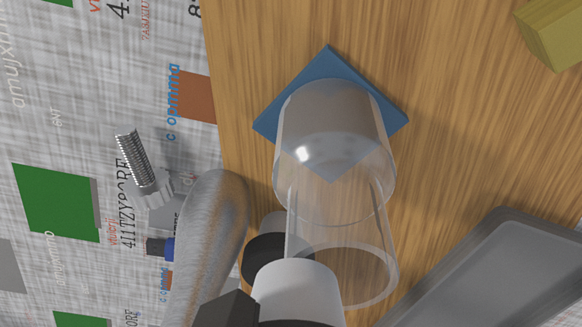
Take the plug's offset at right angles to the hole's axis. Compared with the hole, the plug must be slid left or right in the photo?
Right
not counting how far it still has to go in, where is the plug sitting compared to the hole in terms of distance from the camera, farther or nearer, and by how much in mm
farther, 1.0 mm
